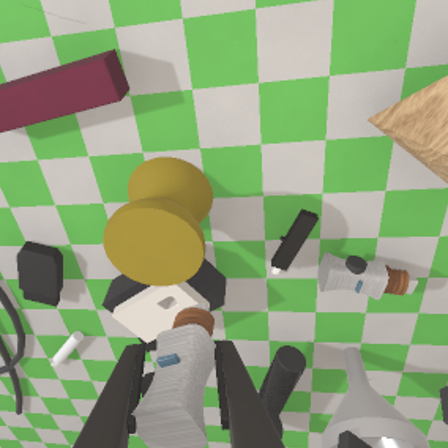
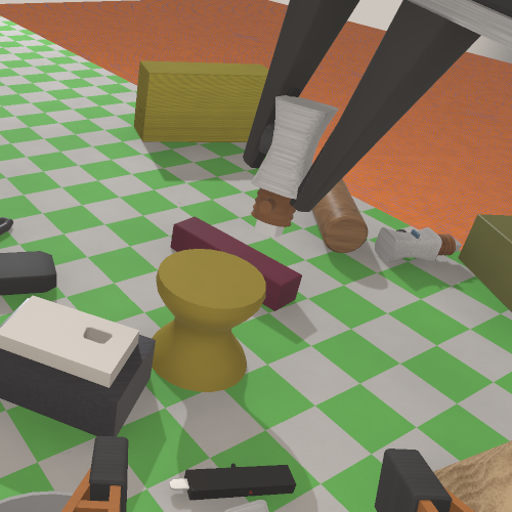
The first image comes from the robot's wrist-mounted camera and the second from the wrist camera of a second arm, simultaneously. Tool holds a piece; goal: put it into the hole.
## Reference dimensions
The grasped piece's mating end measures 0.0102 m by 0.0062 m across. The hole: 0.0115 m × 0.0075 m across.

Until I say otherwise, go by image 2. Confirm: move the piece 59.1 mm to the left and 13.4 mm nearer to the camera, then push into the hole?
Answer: No. Swing the piece's rear end 4° to the left and 7° nearer to the camera, pivoting on its leading end. Twist it 13° anticlockwise, as seen from its rear end. Then make that move, and guide it straight in.
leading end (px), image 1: (196, 311)
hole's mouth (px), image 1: (168, 303)
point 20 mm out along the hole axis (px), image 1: (161, 332)
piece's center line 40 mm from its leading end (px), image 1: (174, 404)
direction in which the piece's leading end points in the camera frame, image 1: [0.19, -0.46, 0.87]
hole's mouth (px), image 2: (96, 335)
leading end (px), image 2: (266, 232)
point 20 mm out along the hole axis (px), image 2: (99, 295)
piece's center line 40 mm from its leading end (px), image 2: (299, 127)
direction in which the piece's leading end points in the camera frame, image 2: [-0.17, 0.88, 0.45]
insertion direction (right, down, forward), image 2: [-0.07, 0.84, 0.54]
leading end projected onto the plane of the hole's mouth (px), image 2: (240, 339)
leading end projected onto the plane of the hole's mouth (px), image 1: (209, 227)

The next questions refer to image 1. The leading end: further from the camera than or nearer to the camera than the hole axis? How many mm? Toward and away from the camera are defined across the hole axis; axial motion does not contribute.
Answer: nearer, 59.1 mm
